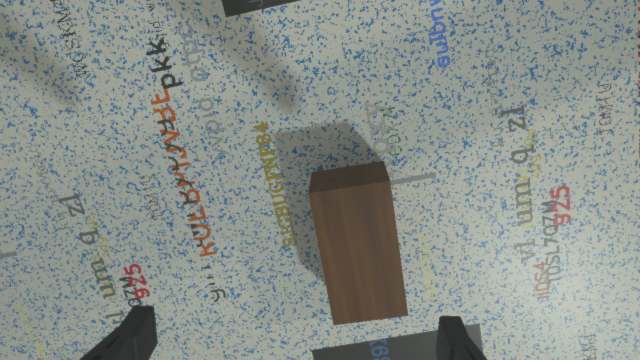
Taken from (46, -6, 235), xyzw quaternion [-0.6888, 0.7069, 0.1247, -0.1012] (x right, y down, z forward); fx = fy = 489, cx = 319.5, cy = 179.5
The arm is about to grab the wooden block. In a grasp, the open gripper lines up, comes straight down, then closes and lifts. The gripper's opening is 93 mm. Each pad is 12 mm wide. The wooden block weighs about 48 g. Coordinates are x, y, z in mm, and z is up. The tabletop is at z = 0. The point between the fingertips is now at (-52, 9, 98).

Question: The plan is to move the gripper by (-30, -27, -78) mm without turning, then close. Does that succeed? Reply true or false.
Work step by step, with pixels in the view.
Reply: Open fingertips: (270, 283) and (456, 289)
Their height above the table: 20 mm
Way in: clear.
The fingers overlap it by 12 mm from their tips.
Width at the pads: 39 mm
Once gripped, the pads press on it about 10° from head-on.
Weight: about 48 g
Center of mass: (358, 242), 23 mm horizontally from the middle of where it's gripped
The pads can hold that.
Answer: true
